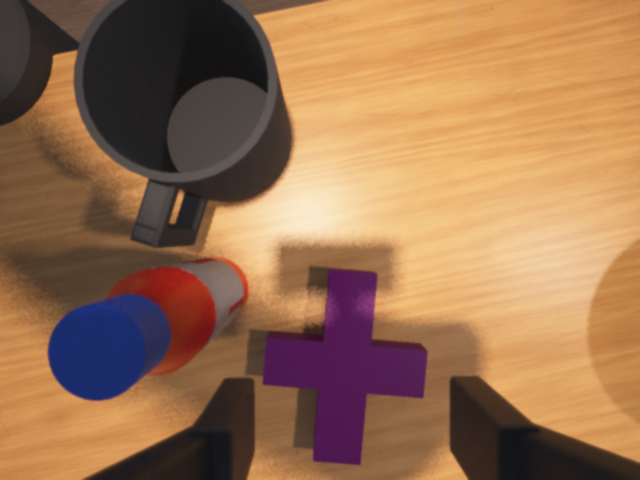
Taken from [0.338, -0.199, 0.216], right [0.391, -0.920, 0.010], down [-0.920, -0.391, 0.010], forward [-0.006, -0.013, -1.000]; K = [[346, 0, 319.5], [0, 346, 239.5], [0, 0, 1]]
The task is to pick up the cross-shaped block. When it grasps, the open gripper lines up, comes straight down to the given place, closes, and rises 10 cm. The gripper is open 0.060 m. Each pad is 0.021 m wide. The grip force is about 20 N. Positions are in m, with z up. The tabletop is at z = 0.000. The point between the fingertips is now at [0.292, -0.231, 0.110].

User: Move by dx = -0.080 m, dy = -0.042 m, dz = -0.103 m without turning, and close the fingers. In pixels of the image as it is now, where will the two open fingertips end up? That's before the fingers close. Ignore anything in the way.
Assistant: [298, 475] and [396, 474]

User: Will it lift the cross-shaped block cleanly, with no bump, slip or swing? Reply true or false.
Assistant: false

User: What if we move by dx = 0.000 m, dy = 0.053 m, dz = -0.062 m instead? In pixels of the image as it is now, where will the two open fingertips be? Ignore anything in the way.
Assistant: [177, 308] and [301, 307]

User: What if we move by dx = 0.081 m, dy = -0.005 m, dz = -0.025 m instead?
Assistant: [363, 192] and [520, 191]

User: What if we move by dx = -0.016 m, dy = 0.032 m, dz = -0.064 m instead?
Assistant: [205, 352] and [327, 351]

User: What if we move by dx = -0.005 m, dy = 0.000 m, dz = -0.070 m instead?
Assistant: [275, 354] and [392, 353]

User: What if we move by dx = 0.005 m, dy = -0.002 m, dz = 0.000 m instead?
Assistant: [268, 404] and [462, 402]

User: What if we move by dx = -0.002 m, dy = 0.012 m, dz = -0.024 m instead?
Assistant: [233, 376] and [392, 374]

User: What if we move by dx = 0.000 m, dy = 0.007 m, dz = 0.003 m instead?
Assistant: [231, 411] and [430, 409]
